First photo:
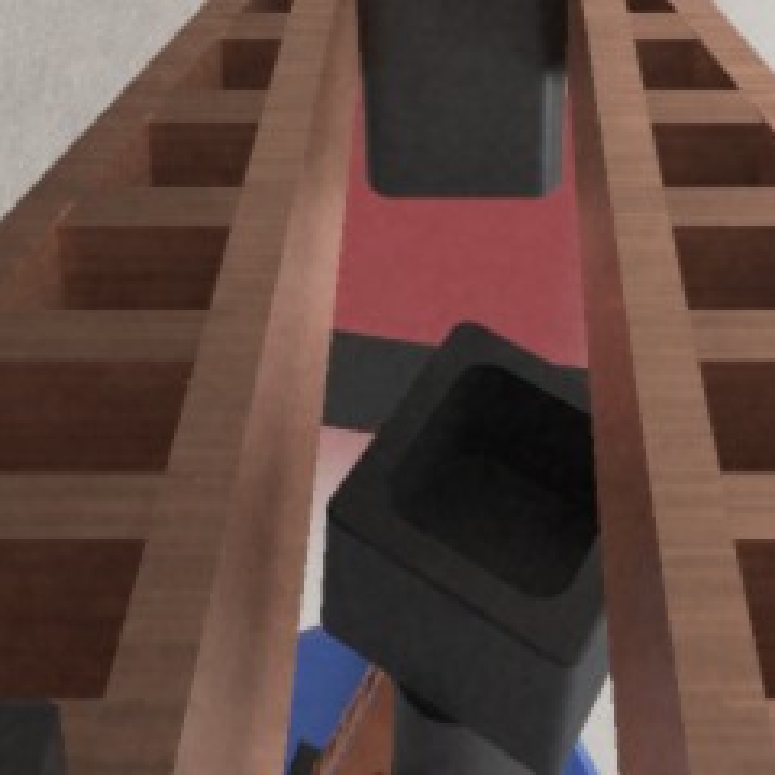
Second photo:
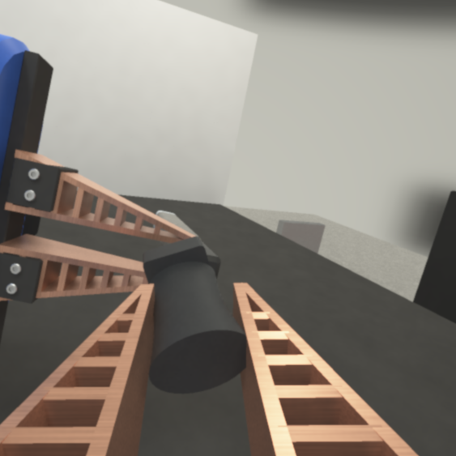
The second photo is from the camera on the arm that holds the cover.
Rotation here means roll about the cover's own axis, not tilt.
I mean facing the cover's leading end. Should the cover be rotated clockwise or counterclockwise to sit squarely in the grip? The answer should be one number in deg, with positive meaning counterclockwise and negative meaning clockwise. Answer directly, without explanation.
14

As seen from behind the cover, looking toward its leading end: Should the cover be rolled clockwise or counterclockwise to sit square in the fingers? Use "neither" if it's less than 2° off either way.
Clockwise

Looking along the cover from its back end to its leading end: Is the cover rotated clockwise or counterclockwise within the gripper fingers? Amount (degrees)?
Counterclockwise, 14°

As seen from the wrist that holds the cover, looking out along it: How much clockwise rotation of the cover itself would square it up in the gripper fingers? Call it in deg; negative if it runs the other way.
14
